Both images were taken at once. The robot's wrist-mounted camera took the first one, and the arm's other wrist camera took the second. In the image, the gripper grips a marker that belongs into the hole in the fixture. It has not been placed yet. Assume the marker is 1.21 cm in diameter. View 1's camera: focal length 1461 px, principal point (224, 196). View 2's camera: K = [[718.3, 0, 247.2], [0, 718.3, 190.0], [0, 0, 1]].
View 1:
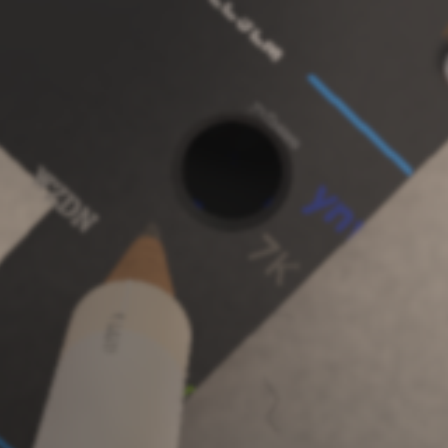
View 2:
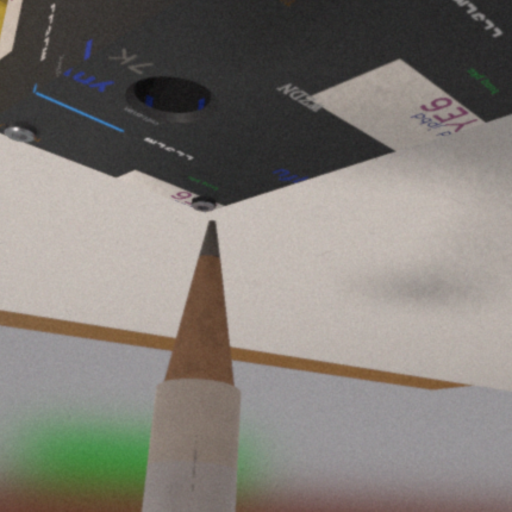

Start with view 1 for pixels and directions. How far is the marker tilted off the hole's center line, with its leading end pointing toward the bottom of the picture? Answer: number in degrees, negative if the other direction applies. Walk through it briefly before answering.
Leading end at (152, 227)
30 mm back along its center line: (127, 348)
If it were straight, that would be at (126, 310)
The difference has a component of 39.3 px toward the bottom of the picture
At about 9.66 px/mm, that's 39.3 / 9.66 = 4.1 mm
Its tail end leans asin(4.1 / 30) = 8° that way, so its leading end points toward the top of the picture
Answer: -8

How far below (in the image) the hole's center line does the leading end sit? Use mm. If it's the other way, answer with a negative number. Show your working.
Leading end at (152, 227), hole at (231, 173)
Gap along the axis ≈ 22.3 mm
Pushed straight in, it lands at (166, 182)
Its miss has a component of 10.0 px toward the bottom of the picture
Scale that way ≈ 7.36 px/mm
Offset = 10.0 / 7.36 = 1.4 mm
Answer: 1.4

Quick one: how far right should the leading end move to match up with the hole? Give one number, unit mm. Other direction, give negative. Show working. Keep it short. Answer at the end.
Leading end at (152, 227), hole at (231, 173)
Gap along the axis ≈ 22.3 mm
Pushed straight in, it lands at (166, 182)
Its miss has a component of 65.5 px left
Scale that way ≈ 7.57 px/mm
Offset = 65.5 / 7.57 = 8.7 mm
Answer: 8.7

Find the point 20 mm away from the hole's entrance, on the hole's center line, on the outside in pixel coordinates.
(226, 212)

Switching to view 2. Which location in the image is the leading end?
(212, 221)

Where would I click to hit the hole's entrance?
(171, 101)

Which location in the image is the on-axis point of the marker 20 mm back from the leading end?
(202, 342)

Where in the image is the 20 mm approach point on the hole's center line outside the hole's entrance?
(160, 208)

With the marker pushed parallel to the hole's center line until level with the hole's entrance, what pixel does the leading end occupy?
(221, 100)

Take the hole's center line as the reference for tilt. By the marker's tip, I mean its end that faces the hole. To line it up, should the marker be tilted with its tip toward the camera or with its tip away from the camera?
Tilt it 8° with its tip toward the camera.

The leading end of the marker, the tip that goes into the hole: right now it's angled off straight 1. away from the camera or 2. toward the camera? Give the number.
1
